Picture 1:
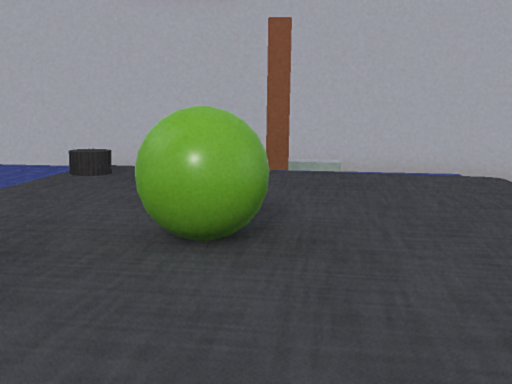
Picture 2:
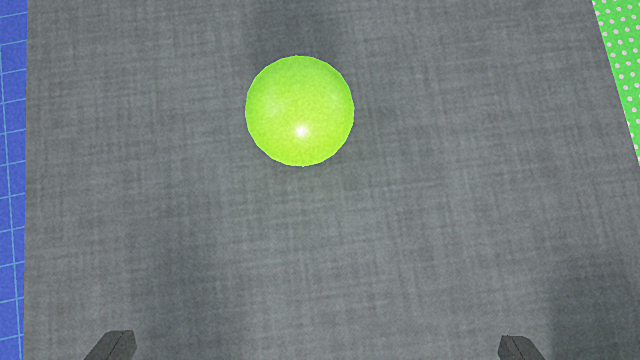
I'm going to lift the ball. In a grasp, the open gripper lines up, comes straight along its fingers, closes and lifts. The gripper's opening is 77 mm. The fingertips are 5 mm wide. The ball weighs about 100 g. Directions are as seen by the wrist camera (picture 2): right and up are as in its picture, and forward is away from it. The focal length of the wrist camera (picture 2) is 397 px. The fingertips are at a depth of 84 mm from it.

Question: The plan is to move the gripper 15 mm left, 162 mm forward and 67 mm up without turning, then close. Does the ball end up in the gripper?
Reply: Yes.

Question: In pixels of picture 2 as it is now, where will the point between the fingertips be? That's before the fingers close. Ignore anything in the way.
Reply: [295, 127]

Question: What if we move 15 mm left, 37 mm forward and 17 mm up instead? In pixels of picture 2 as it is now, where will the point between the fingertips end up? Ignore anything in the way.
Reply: [267, 237]
